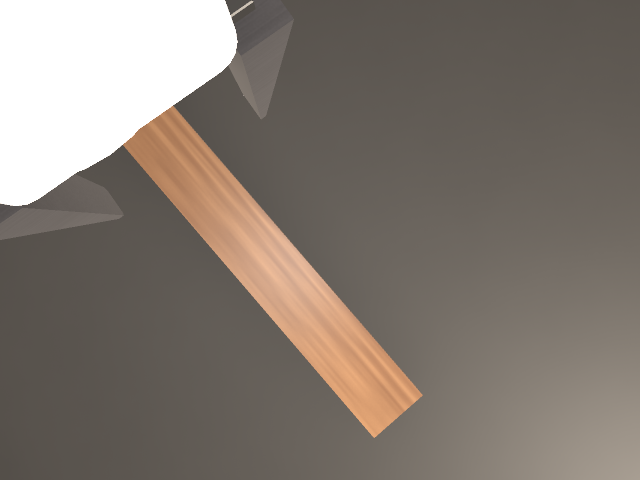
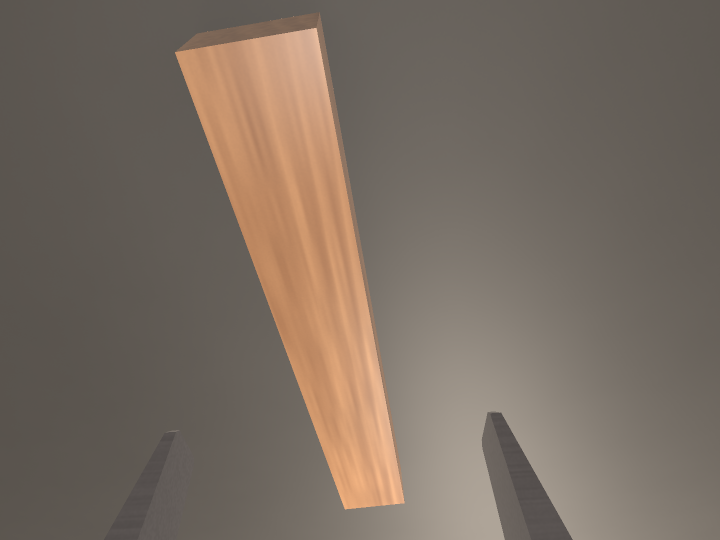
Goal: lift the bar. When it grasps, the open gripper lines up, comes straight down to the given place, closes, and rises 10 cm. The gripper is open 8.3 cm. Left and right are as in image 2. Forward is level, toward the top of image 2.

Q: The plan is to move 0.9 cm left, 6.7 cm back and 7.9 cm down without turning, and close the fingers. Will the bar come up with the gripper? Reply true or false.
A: true
